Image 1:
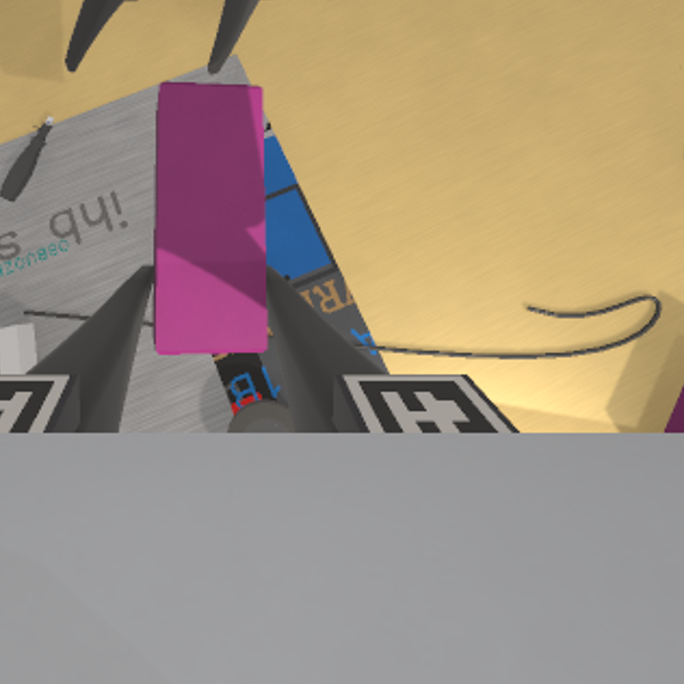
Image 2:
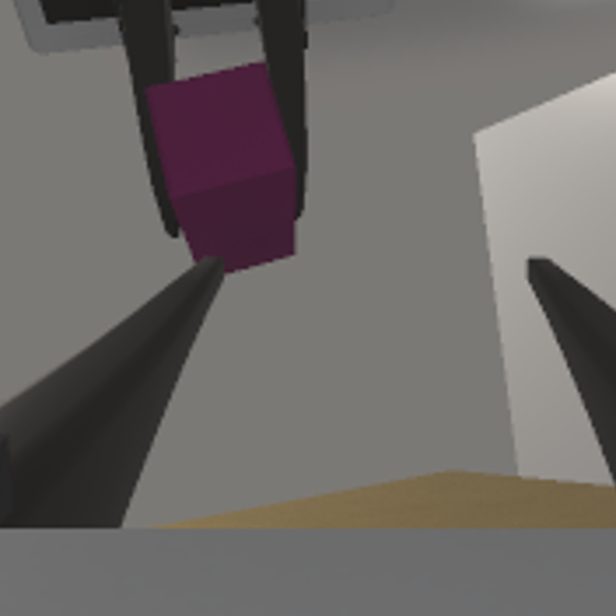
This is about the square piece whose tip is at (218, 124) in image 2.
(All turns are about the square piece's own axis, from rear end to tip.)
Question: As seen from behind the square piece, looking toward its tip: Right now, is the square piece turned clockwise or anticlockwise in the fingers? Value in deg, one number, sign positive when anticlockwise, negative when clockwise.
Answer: -7
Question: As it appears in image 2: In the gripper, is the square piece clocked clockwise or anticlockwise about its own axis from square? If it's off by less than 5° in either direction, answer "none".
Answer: Anticlockwise
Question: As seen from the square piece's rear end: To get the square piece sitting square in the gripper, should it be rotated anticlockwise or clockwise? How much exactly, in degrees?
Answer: Anticlockwise, 7°
